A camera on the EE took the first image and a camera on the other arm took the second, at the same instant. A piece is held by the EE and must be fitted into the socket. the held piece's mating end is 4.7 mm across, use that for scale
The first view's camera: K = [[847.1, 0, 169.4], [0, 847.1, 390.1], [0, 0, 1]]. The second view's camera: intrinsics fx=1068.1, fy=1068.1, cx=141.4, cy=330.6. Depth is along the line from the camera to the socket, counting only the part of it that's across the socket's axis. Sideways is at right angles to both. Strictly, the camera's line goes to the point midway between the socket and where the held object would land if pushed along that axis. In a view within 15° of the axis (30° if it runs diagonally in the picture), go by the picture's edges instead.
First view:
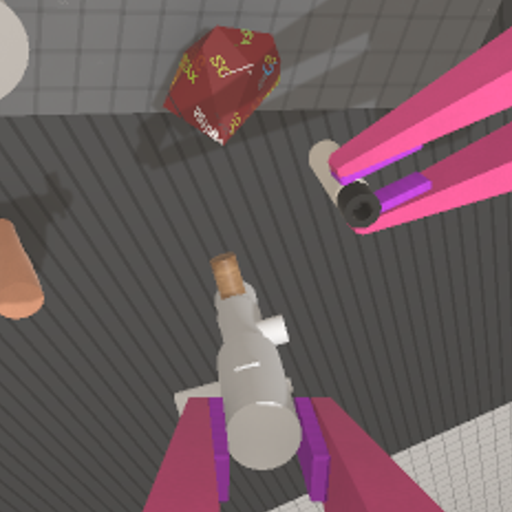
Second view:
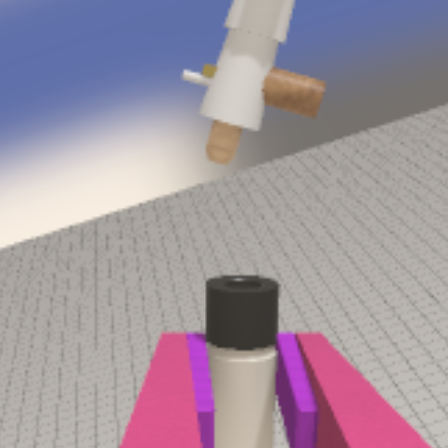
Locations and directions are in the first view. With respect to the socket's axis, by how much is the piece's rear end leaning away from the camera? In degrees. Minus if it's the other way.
-15
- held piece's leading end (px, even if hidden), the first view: (234, 292)
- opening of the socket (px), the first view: (362, 211)
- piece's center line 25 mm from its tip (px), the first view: (240, 325)
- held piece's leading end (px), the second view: (217, 162)
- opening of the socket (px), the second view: (242, 283)
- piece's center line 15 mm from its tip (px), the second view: (245, 66)
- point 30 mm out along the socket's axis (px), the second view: (249, 37)
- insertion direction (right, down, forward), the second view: [0.00, 0.96, 0.28]
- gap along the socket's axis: 11 mm
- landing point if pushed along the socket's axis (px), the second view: (215, 228)
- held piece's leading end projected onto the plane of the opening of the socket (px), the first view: (226, 271)

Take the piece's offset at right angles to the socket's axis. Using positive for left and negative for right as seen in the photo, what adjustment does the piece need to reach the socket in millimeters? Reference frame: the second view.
-4 mm

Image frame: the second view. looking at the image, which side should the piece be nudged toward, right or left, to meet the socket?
right
